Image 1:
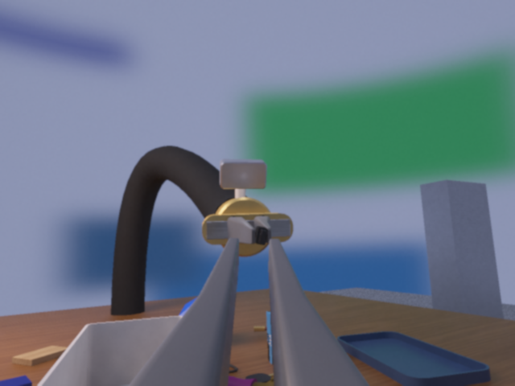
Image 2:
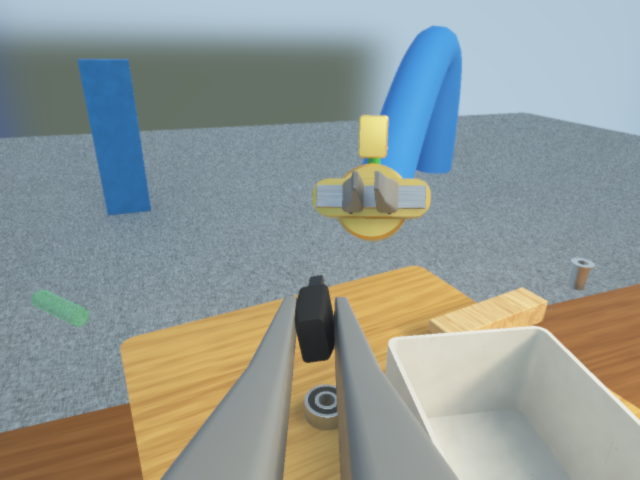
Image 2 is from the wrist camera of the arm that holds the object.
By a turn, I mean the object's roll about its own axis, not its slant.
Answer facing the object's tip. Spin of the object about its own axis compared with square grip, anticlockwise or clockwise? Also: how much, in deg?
12° clockwise
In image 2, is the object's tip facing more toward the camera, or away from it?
away
